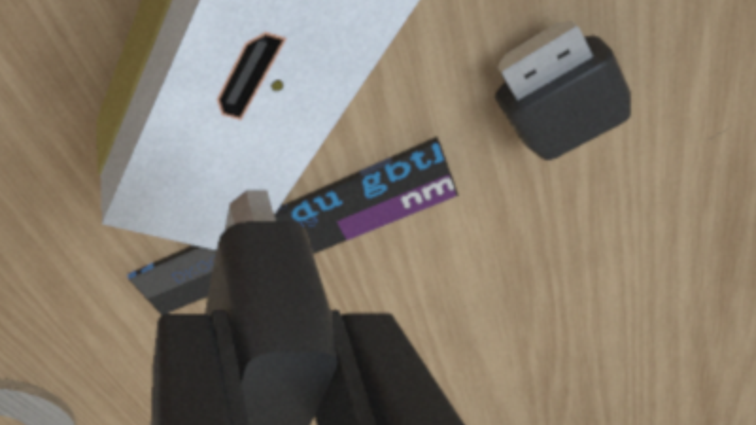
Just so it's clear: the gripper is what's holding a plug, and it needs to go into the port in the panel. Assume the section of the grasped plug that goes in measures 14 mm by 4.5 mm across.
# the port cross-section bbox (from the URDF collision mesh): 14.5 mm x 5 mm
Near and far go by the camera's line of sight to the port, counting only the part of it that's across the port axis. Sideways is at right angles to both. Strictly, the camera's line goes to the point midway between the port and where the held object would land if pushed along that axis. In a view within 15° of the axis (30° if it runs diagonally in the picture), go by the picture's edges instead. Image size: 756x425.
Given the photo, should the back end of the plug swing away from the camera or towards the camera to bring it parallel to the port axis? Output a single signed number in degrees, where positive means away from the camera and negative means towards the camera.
0

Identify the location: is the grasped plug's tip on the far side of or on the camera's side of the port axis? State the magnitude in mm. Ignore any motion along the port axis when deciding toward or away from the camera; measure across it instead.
3.3 mm to the far side

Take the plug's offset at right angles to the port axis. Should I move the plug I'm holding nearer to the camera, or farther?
I should move it nearer.

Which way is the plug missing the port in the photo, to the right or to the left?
It's missing it to the left.

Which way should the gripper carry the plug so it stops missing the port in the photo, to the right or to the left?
It should carry it to the right.

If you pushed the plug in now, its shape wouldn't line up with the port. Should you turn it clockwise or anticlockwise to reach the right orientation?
Turn it clockwise.

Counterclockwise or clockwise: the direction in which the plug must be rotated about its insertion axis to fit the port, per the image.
clockwise

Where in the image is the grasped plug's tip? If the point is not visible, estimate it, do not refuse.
(240,229)

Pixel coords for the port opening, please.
(246,76)

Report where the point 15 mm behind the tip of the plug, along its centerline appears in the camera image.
(259,313)

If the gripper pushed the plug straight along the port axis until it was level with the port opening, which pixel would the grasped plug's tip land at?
(213,105)

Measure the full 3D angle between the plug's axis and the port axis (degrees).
0
